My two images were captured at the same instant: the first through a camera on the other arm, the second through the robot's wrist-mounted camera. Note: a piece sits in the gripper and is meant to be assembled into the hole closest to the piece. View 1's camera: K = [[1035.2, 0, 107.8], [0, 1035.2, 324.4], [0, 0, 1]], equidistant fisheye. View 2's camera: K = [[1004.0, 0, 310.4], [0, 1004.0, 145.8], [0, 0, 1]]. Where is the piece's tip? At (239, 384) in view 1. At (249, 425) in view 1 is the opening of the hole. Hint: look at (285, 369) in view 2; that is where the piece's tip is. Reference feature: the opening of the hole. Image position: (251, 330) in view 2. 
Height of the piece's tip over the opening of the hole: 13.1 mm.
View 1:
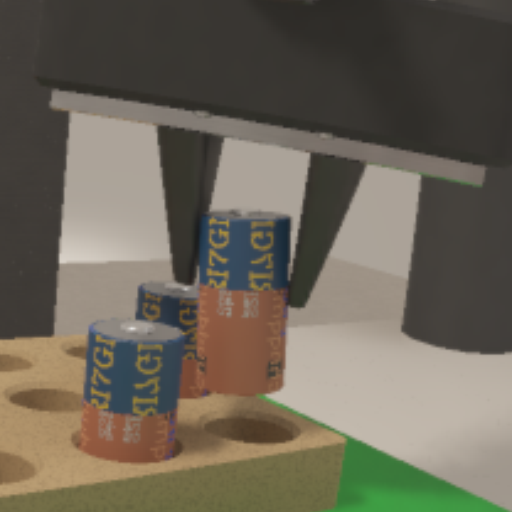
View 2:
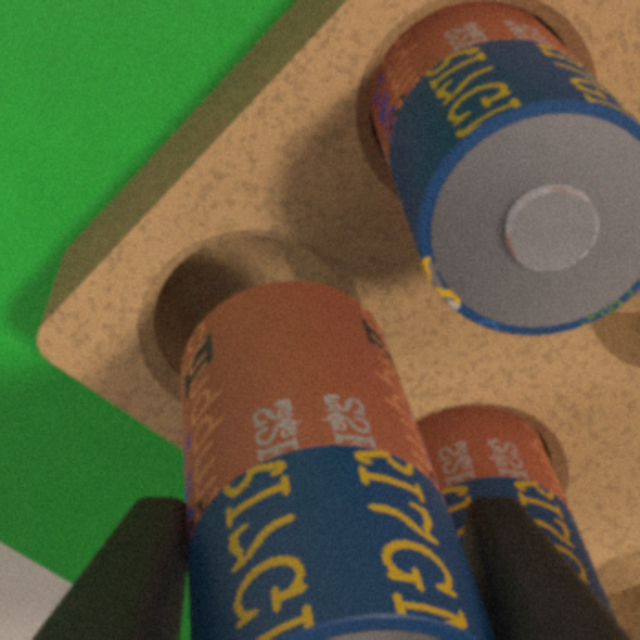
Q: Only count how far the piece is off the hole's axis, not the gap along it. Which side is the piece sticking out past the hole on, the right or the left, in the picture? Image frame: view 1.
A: left
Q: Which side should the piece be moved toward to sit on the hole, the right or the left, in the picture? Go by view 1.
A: right
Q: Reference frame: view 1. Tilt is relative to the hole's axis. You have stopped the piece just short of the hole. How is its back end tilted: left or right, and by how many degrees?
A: Left, 4°
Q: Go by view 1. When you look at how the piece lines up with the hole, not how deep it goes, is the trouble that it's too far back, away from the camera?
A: No
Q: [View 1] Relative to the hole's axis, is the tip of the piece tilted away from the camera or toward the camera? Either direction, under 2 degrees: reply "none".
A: none
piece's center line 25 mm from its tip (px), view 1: (243, 300)
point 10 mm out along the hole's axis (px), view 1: (253, 394)
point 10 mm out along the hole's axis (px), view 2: (252, 373)
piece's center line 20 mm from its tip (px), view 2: (307, 479)
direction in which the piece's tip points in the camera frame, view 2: [-0.14, -0.39, 0.91]
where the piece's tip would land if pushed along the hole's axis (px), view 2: (281, 312)
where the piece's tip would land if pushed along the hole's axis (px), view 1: (234, 426)
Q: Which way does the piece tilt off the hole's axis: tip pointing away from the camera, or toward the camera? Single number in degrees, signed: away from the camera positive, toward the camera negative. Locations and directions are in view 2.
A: 0
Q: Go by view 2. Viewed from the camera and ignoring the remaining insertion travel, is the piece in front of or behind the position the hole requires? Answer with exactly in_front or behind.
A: in_front
